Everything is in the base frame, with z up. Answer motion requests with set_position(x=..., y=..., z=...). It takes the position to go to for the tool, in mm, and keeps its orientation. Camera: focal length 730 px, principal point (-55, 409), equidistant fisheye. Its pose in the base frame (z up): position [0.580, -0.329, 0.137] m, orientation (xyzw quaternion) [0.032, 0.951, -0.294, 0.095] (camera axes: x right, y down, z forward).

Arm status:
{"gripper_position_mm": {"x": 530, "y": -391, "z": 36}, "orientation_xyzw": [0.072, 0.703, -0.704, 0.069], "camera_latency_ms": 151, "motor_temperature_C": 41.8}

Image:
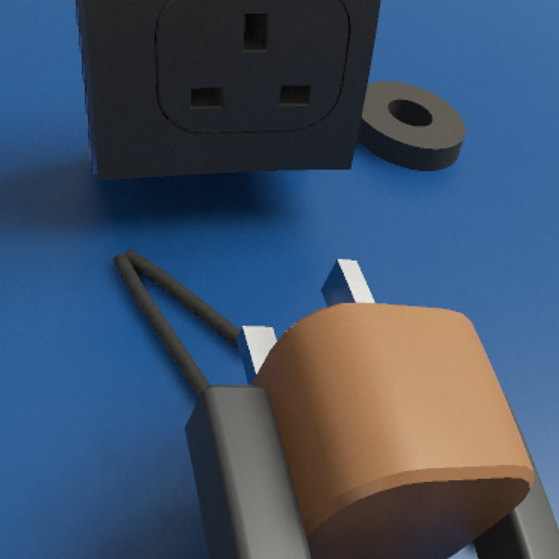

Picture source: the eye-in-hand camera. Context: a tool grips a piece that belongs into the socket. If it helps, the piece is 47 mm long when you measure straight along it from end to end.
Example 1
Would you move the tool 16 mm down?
set_position(x=530, y=-391, z=20)
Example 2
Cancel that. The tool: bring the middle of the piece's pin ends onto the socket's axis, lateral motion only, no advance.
set_position(x=530, y=-391, z=52)
